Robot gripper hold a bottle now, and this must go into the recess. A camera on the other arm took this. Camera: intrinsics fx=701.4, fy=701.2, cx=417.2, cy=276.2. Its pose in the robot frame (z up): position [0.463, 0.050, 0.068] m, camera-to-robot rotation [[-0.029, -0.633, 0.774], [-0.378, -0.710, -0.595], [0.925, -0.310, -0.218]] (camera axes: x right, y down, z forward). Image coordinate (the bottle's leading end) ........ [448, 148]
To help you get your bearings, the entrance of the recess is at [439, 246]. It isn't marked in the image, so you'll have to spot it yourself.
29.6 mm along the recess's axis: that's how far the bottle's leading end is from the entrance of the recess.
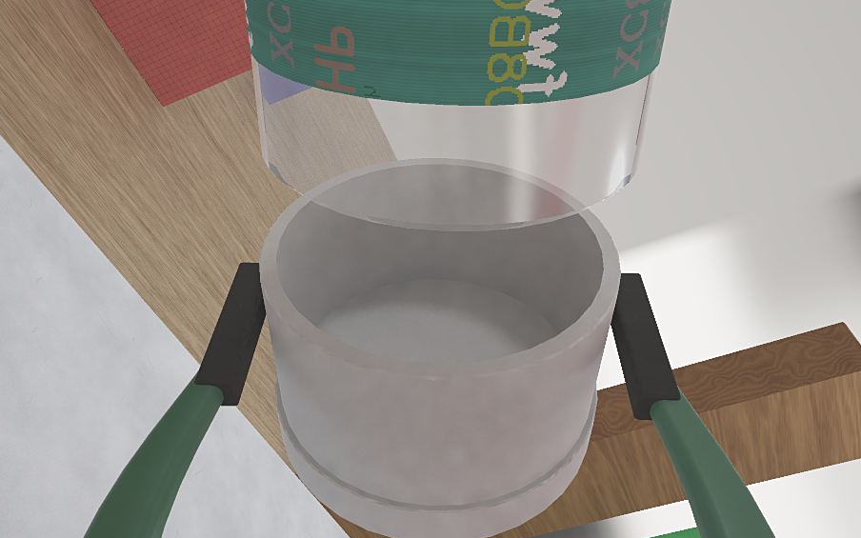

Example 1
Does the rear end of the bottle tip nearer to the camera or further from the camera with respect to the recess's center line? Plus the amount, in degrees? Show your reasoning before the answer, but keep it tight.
Leading end at [448, 148]
20 mm back along its center line: [453, 26]
If it were straight, that would be at [452, 31]
The difference has a component of 5.6 px further from the camera
At about 2.35 px/mm, that's 5.6 / 2.35 = 2.4 mm
Its rear end leans asin(2.4 / 20) = 7° that way, so its leading end points nearer to the camera
So: Further, 7°
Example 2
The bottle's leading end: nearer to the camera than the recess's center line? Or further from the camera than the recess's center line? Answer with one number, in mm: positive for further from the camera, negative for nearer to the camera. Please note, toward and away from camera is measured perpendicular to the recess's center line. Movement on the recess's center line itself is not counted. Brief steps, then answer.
Leading end at [448, 148], recess at [439, 246]
Gap along the axis ≈ 29.6 mm
Pushed straight in, it lands at [444, 283]
Its miss has a component of 36.7 px nearer to the camera
Scale that way ≈ 3.05 px/mm
Offset = 36.7 / 3.05 = 12.0 mm
So: -12.0
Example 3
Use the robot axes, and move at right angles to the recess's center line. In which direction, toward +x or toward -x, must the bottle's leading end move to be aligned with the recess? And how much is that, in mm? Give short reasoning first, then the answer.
Move to the right ≈ -1.2 mm, along [-0.08, -0.38, 0.92]
Move further from the camera ≈ 12.0 mm, along [1.00, -0.03, 0.07]
x: -1.2 × -0.08 + 12.0 × 1.0 = 12.1 mm
So: +x, 12.1 mm
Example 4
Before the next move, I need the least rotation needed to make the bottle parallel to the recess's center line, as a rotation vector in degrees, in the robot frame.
[-1, -3, 6]
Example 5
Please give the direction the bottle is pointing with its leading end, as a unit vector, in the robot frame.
[-0.12, -0.91, -0.39]
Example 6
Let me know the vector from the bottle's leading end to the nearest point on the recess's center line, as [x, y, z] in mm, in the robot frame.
[12.1, 0.1, -0.3]
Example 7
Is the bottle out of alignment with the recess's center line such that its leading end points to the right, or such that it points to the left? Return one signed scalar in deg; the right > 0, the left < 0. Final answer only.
0
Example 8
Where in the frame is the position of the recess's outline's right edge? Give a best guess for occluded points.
[601, 251]
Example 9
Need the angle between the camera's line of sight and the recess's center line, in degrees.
53°
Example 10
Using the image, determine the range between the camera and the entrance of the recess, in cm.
14.7 cm
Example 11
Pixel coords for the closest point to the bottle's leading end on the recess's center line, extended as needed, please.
[443, 116]
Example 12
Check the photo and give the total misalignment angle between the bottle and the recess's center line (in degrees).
7°
